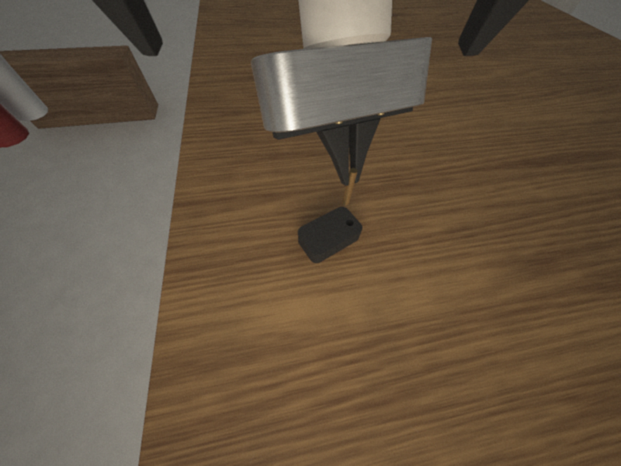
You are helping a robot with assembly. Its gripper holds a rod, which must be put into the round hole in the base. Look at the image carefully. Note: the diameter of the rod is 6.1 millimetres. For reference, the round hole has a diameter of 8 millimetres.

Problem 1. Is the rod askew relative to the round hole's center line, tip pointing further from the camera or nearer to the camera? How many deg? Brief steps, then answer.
Tip at [345, 202]
30 mm back along its center line: [351, 179]
If it were straight, that would be at [351, 179]
The difference has a component of 0.7 px further from the camera
At about 0.87 px/mm, that's 0.7 / 0.87 = 0.8 mm
Its top leans asin(0.8 / 30) = 2° that way, so its tip points nearer to the camera
Answer: Nearer, 2°
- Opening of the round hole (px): [349, 222]
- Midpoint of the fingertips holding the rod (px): [350, 183]
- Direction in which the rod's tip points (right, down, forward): [-0.04, 0.55, 0.83]
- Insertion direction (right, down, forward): [-0.03, 0.53, 0.85]
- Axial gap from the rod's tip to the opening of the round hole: 27.6 mm
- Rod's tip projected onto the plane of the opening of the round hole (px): [341, 219]
